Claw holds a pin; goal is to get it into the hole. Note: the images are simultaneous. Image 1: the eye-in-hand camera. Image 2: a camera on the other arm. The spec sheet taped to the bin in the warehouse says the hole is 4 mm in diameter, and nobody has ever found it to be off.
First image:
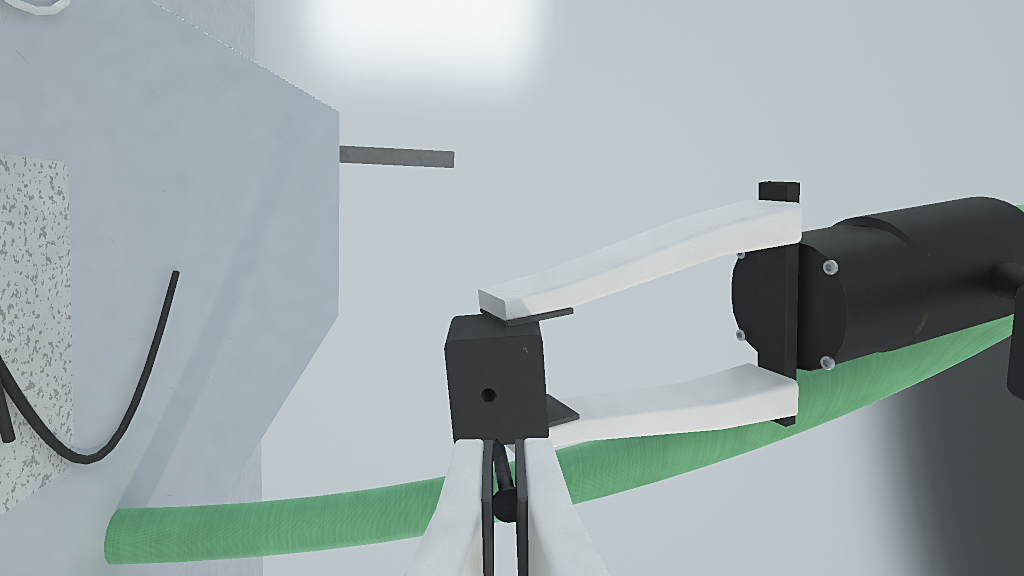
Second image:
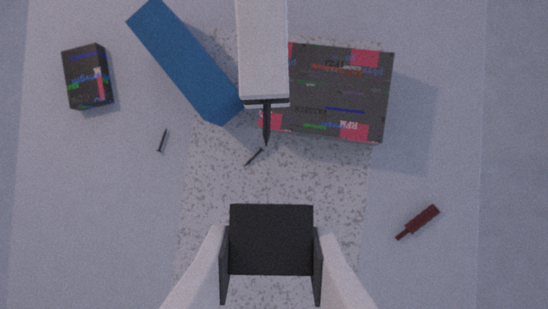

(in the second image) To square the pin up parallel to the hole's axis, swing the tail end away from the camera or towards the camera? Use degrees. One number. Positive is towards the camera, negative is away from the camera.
-5.6

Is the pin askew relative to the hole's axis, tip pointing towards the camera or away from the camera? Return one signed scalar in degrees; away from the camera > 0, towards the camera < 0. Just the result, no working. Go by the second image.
5.6

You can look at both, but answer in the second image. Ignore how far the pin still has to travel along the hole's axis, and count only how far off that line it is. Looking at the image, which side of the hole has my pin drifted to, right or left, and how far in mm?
Left, 1.9 mm

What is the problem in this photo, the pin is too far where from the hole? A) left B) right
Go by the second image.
A

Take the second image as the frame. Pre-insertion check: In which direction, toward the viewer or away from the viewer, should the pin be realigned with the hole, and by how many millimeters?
Away from the viewer, 2.2 mm

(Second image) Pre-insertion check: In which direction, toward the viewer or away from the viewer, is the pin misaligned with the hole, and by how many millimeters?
Toward the viewer, 2.2 mm
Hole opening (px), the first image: (488,395)
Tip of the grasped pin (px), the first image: (496,440)
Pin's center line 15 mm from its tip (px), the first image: (502,469)
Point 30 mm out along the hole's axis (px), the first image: (485,445)
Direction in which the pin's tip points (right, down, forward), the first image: [-0.11, -0.20, 0.97]
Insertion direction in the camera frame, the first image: [-0.01, -0.22, 0.98]
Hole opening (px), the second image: (269,203)
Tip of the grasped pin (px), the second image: (266,146)
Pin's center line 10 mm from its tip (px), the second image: (266,122)
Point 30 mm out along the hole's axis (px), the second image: (270,132)
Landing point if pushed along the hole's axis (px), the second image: (265,203)
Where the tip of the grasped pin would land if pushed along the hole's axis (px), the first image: (496,401)
